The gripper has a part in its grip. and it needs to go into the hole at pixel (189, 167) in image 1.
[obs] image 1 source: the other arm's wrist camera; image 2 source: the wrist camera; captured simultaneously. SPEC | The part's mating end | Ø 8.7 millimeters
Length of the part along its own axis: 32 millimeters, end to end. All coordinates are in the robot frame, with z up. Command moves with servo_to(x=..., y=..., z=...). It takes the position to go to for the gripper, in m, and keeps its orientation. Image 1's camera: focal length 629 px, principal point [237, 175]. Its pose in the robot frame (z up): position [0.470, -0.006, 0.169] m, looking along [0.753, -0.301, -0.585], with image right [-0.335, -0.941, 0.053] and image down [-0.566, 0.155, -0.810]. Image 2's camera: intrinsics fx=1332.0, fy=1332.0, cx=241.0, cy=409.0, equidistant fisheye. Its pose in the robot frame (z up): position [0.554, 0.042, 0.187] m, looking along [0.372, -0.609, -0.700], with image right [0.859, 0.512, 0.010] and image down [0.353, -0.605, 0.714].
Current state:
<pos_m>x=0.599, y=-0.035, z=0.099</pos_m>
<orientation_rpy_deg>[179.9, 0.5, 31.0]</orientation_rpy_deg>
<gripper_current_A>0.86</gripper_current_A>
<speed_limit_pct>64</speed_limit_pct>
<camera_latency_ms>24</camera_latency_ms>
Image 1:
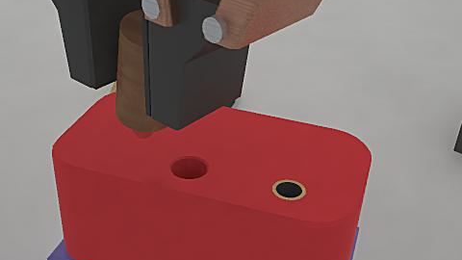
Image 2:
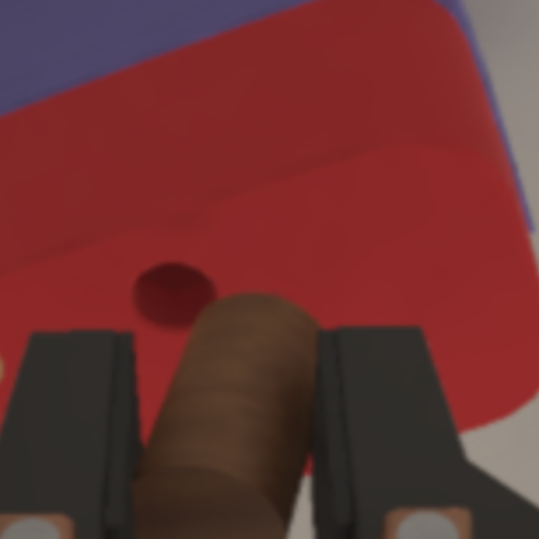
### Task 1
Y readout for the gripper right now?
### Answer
-0.035 m

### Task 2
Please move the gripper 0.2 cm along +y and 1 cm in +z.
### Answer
servo_to(x=0.599, y=-0.033, z=0.109)
